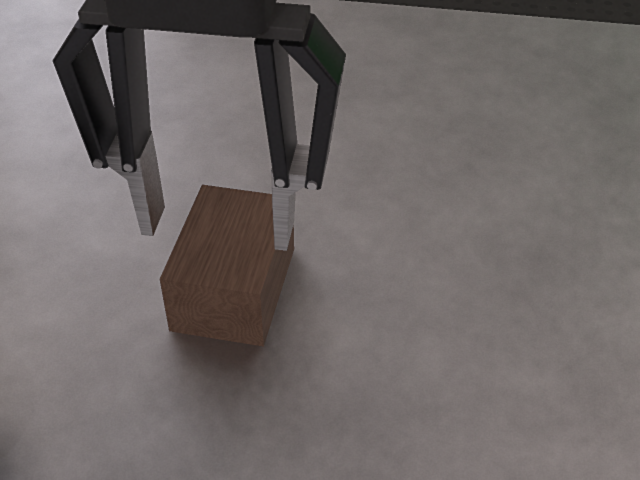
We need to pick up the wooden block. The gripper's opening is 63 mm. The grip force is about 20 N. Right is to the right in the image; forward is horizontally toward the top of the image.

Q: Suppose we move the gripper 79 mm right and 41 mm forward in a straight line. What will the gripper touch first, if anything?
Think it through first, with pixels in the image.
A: Path of the gripper's tip: (218, 227) to (368, 175)
Height above the table: 59 mm to 59 mm
Nothing is in the way.
Answer: Nothing
